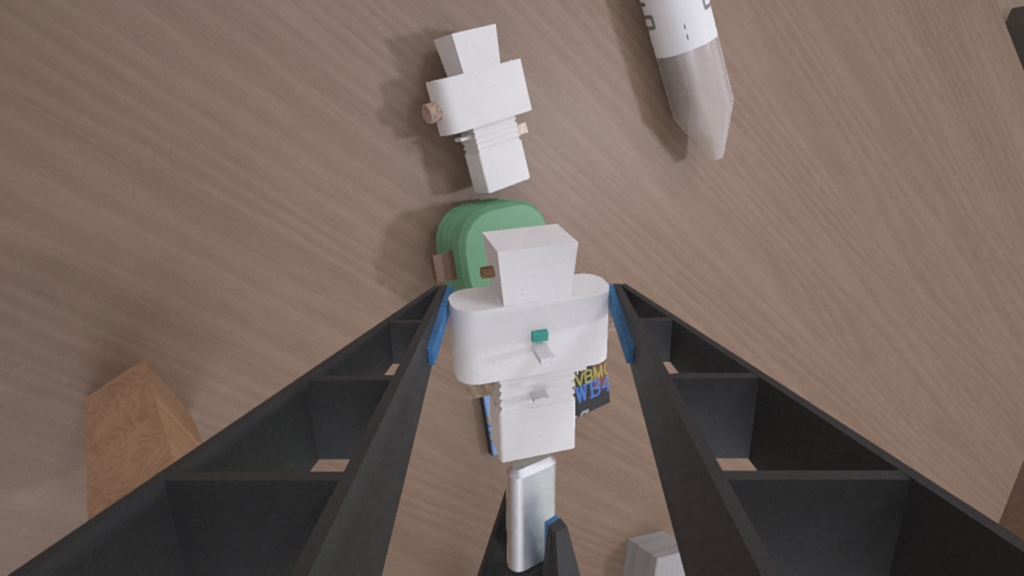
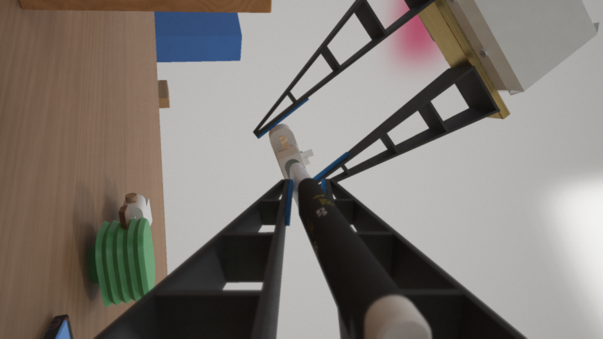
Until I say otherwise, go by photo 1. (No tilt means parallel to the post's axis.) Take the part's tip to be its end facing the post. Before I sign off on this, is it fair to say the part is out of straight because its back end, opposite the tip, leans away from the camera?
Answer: No

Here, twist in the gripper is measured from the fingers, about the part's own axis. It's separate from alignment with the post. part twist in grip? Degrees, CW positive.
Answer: -17°

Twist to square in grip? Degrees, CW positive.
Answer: +17°

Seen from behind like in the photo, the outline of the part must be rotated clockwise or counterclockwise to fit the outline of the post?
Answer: counterclockwise

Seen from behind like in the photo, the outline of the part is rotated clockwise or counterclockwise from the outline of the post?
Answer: clockwise
